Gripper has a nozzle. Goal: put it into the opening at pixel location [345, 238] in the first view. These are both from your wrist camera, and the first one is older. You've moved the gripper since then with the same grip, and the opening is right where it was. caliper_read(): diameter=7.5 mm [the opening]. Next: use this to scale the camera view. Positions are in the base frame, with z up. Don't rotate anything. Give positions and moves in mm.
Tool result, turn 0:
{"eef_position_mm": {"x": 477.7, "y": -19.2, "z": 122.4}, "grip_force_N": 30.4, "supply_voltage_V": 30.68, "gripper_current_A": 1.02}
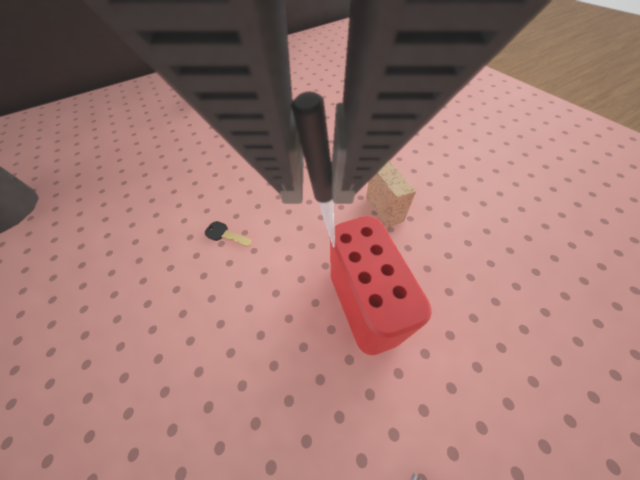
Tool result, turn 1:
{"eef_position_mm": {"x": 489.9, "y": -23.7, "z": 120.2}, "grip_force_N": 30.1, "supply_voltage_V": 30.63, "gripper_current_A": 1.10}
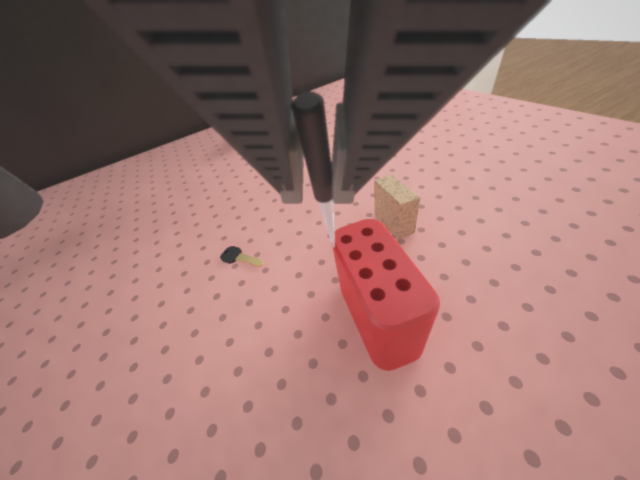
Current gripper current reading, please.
1.10 A
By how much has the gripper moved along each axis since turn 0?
{"x": 12.2, "y": -4.5, "z": -2.2}
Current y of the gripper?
-23.7 mm
